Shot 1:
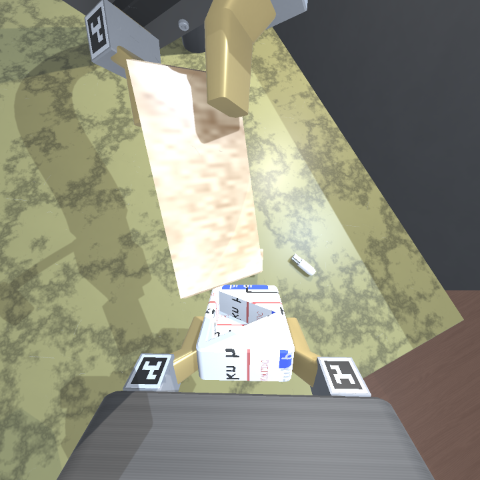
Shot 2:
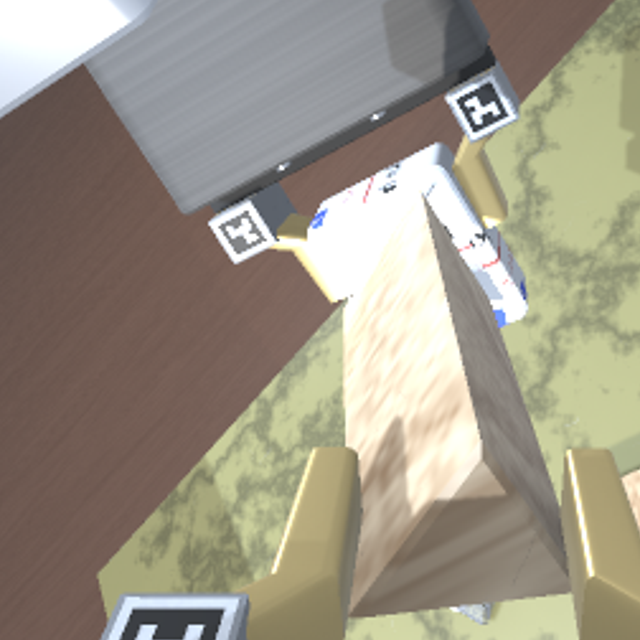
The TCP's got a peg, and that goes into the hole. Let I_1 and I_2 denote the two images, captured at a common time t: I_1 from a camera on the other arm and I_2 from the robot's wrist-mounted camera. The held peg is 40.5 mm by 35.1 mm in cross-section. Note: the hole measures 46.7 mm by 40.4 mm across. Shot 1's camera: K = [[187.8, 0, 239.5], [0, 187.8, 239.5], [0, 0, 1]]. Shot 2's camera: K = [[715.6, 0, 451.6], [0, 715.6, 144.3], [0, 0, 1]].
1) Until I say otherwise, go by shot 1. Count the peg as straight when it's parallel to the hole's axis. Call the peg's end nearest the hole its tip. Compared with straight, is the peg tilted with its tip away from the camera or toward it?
It's tilted with its tip toward the camera.

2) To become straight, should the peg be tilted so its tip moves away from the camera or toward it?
It should be tilted so its tip moves away from the camera.

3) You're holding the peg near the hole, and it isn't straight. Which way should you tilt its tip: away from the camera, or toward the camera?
away

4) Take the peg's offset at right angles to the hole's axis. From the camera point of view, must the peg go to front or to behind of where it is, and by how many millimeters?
To behind, 16 mm

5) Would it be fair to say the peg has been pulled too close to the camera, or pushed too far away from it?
pulled

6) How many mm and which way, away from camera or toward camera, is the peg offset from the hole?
16 mm toward the camera.

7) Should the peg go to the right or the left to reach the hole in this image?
The right

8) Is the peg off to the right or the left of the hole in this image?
The left

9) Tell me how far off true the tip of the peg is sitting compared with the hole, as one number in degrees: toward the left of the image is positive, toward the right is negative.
-7.5°

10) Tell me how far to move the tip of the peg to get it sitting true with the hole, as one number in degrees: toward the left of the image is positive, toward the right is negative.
7.5°
